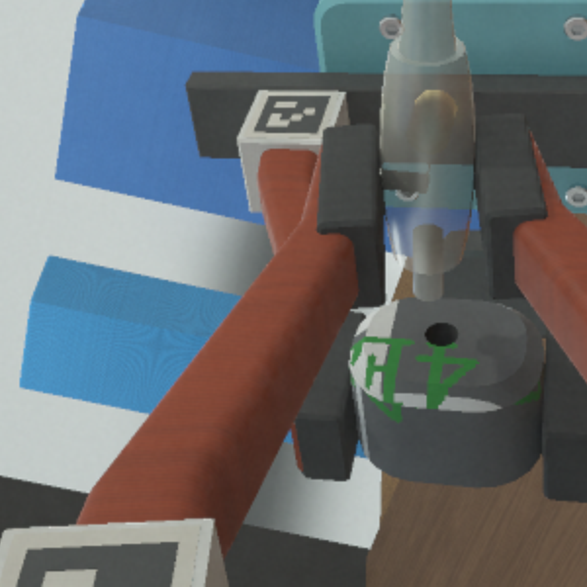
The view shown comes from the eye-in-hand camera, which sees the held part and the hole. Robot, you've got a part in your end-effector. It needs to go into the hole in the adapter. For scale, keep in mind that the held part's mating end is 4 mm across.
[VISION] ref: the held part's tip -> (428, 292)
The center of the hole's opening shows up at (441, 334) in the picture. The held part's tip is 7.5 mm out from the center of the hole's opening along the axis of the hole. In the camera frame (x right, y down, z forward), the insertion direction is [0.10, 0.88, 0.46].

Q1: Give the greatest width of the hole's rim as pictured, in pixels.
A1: 34 px

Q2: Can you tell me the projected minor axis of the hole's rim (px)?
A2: 24 px

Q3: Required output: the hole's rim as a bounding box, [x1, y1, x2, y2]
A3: [424, 322, 458, 346]

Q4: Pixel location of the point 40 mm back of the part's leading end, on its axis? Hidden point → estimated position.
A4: (427, 18)

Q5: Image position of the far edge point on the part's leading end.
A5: (427, 282)

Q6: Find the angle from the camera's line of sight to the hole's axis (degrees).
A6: 46.5°

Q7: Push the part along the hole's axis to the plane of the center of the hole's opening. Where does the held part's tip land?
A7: (431, 334)

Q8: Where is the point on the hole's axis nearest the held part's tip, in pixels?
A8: (438, 291)

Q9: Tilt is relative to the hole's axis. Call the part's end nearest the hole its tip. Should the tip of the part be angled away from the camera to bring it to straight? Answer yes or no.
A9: yes

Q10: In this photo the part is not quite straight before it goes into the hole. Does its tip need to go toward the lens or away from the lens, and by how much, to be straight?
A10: Away from the lens, 1.8°

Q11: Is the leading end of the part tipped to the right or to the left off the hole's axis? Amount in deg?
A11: left, 3.6°
